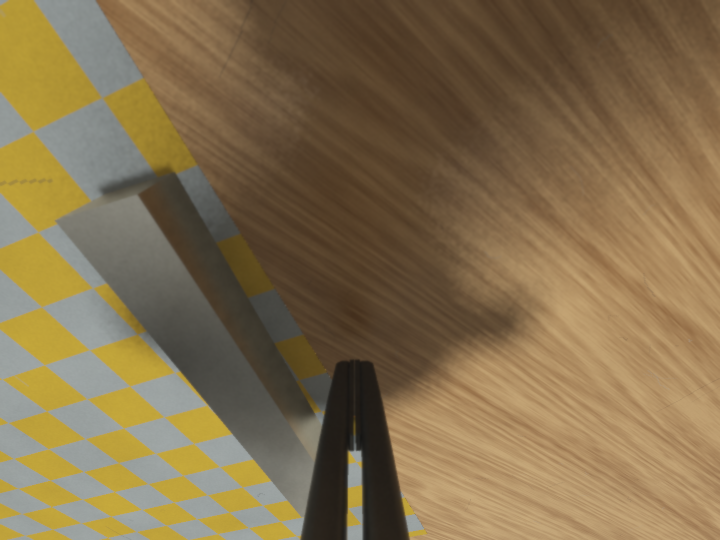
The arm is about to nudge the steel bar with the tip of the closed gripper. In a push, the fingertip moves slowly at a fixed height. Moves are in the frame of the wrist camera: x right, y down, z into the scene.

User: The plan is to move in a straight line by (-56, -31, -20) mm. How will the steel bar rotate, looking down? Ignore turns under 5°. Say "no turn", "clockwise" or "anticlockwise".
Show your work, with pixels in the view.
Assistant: The push goes from (354, 367) to (112, 257).
In the view, it goes mostly left.
The center of mass is at (255, 391).
The push's line passes above the center of mass.
Pushing left, above the center of mass, turns it counterclockwise.
Answer: anticlockwise

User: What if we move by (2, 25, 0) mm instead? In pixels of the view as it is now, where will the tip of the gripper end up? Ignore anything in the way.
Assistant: (360, 453)
